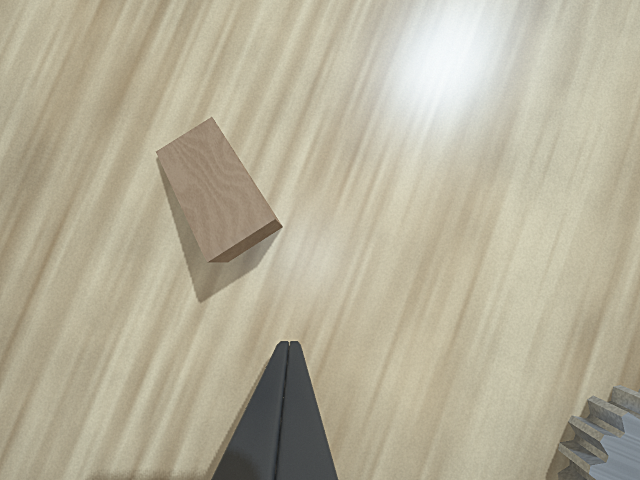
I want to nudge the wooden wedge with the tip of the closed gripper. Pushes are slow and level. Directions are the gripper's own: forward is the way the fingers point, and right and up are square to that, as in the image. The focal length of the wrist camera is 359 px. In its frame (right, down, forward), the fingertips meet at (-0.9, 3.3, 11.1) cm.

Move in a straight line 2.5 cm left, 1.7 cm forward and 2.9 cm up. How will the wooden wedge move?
It slides, and turns clockwise by about 15° (seen from above).

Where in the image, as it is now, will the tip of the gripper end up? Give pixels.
(210, 239)

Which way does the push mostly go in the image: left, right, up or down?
up
